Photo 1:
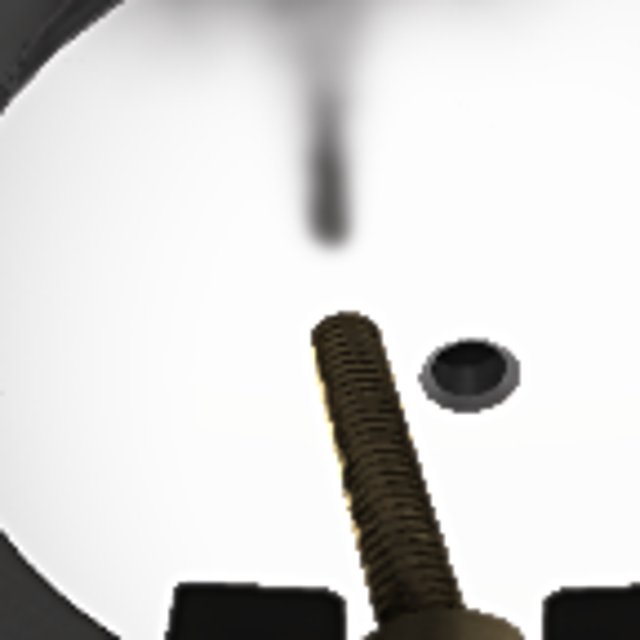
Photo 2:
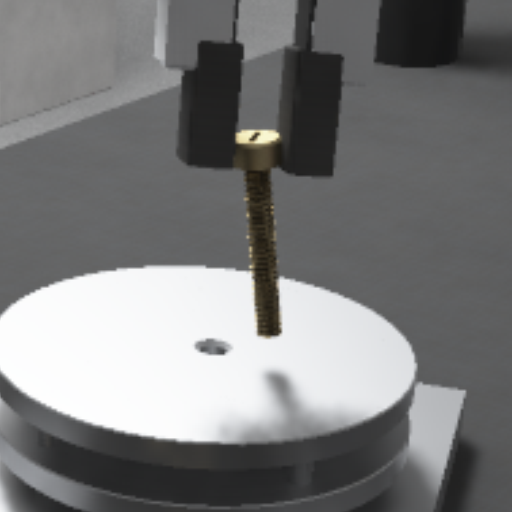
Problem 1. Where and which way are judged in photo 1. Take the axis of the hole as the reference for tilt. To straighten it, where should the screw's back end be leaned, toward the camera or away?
It should be leaned toward the camera.
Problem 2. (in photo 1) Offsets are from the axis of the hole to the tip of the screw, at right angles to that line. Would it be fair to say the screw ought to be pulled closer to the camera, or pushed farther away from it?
pushed
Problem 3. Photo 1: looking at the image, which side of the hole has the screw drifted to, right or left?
left
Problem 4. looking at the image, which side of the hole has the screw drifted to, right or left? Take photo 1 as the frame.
left
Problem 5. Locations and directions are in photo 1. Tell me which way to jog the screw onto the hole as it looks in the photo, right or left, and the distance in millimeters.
Right, 9.8 millimeters
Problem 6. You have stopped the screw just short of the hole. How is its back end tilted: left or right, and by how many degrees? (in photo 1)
Right, 6.9°
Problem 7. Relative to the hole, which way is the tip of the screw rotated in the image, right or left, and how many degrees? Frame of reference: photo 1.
Left, 6.9 degrees
